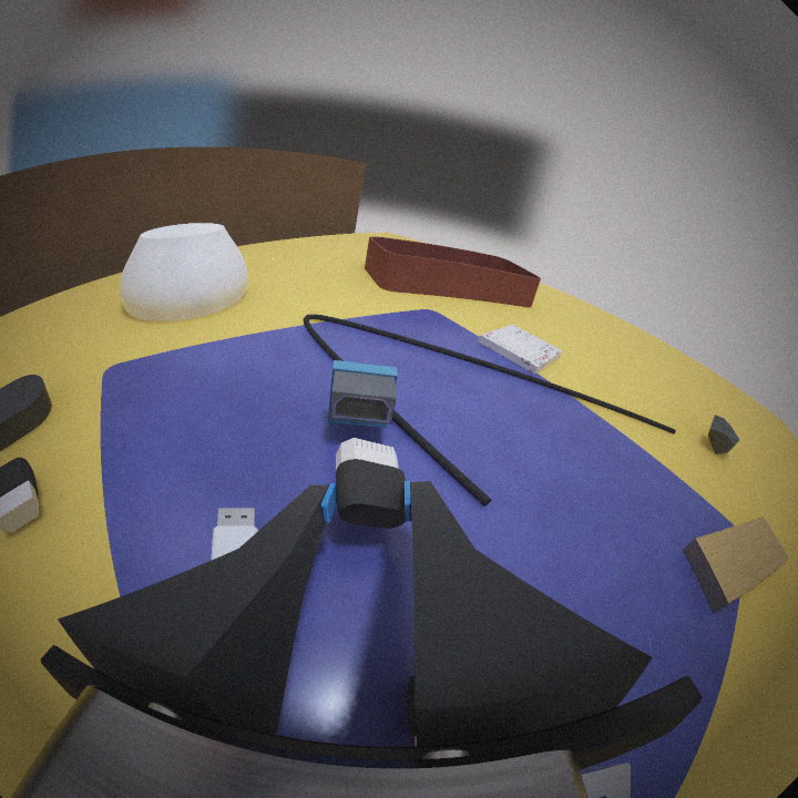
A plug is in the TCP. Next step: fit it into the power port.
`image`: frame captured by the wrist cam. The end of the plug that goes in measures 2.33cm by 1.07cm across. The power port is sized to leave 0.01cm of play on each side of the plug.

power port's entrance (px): (362, 408)
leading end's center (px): (368, 451)
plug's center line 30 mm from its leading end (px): (374, 516)
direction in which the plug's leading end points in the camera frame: [-0.10, -0.61, 0.79]
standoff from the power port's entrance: 23.9 mm
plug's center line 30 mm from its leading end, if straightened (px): (369, 514)
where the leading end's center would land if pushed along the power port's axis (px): (368, 413)
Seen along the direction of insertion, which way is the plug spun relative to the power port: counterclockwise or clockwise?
It's spun clockwise.
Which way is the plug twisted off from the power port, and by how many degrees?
Clockwise, 14°
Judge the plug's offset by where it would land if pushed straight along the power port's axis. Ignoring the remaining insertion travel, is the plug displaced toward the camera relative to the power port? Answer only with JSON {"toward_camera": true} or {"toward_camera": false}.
{"toward_camera": false}
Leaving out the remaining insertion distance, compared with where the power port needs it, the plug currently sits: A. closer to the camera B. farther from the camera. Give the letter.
B
